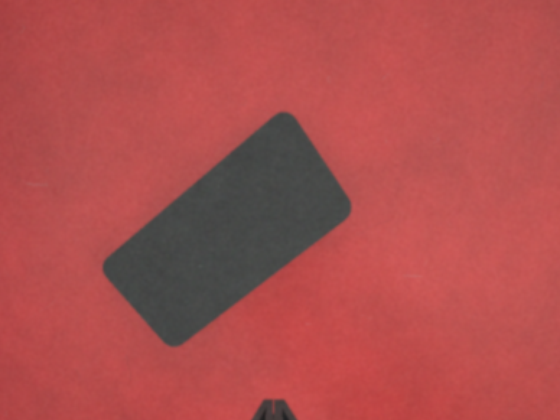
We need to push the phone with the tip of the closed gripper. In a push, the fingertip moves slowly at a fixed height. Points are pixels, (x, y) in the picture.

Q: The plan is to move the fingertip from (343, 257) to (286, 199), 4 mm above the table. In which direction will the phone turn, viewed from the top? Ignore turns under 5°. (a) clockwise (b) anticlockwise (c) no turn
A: b
